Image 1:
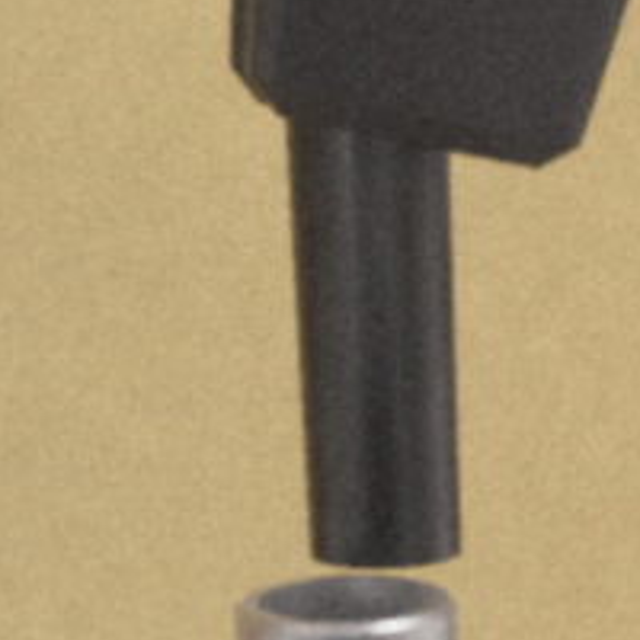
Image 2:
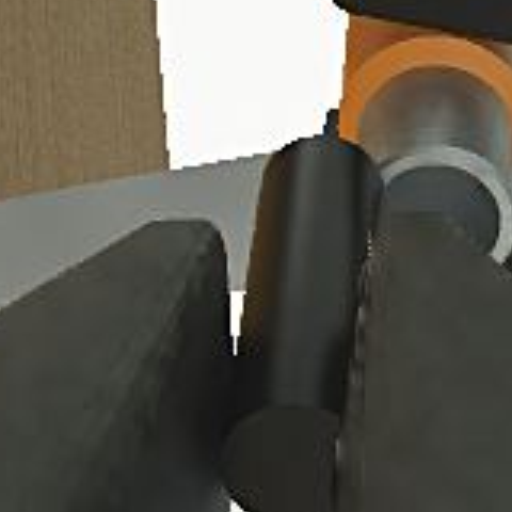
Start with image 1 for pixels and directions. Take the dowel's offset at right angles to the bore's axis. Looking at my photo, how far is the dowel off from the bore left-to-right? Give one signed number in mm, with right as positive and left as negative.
+2.3 mm
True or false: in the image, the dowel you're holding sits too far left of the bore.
False
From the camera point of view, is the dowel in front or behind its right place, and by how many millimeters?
Behind, 7.9 mm
